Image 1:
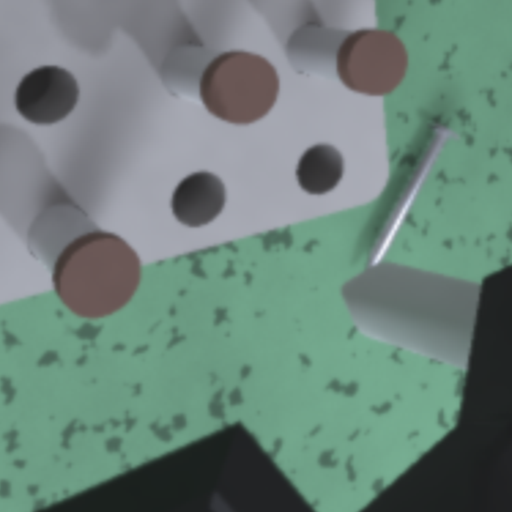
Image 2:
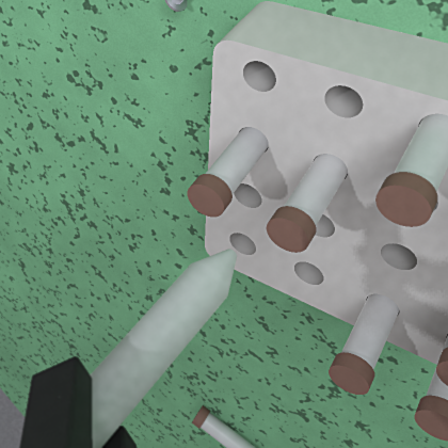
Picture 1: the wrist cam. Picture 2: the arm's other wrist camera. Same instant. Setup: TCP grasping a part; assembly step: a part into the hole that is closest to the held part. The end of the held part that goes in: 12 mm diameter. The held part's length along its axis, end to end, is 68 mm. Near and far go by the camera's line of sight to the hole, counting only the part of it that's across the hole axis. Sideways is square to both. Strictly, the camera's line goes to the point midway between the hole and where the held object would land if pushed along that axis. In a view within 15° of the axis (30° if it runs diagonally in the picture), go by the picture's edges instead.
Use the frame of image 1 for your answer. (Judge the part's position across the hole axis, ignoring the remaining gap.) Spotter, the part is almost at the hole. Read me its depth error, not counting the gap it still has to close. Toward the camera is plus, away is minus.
-1.5 mm
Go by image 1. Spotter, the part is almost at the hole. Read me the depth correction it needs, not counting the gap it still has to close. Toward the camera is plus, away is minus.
+1.5 mm
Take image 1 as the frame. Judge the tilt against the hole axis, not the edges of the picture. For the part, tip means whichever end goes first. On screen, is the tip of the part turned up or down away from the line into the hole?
down
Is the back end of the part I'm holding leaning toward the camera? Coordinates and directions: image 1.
No.
